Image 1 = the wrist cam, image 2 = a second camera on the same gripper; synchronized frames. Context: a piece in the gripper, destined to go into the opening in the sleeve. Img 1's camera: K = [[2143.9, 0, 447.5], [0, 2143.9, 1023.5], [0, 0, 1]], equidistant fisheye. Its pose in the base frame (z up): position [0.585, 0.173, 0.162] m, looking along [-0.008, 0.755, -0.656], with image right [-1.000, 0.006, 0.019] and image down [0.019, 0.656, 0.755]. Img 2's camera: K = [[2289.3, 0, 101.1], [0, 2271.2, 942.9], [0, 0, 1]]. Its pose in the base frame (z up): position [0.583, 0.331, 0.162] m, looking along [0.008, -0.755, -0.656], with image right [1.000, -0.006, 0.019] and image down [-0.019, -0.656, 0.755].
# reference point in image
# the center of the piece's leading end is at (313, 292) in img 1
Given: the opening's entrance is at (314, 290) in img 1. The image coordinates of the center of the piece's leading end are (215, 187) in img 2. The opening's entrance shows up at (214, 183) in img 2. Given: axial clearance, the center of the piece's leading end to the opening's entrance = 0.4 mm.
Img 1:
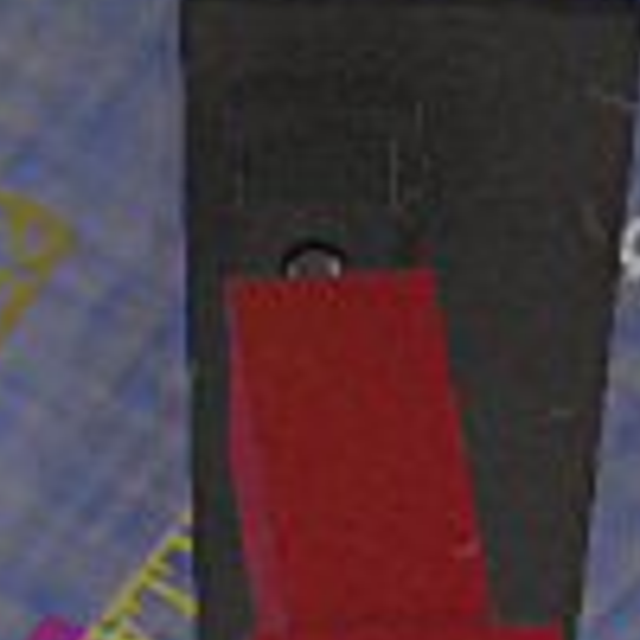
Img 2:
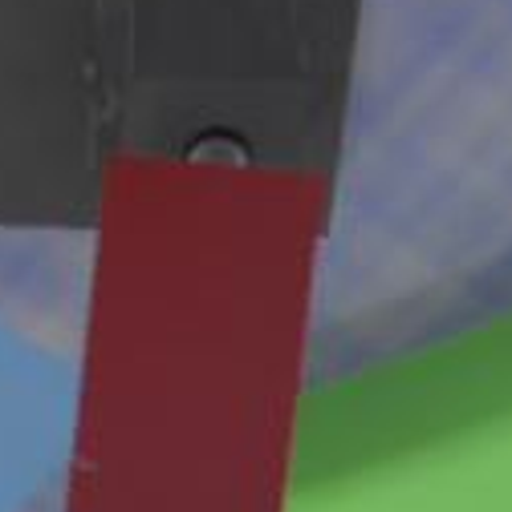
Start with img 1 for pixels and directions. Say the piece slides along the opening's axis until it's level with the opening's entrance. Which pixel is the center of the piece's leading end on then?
(313, 289)
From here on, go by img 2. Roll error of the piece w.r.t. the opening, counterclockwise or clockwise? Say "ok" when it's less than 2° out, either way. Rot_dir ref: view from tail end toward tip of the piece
ok
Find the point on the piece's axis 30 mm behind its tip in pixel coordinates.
(183, 456)
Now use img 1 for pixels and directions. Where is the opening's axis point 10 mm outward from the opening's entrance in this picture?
(310, 361)
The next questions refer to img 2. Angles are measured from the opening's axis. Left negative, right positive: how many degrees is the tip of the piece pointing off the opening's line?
6.4°
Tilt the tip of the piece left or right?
Left
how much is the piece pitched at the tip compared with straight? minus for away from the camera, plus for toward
-1.8°
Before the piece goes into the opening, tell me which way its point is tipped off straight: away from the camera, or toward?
Away
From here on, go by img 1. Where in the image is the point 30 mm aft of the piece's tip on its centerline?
(355, 536)
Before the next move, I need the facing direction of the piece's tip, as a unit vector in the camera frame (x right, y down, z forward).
[-0.13, -0.76, 0.64]
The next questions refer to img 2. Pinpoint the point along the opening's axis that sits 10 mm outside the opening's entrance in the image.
(222, 267)
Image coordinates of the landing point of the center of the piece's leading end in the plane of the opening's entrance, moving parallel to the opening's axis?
(215, 184)
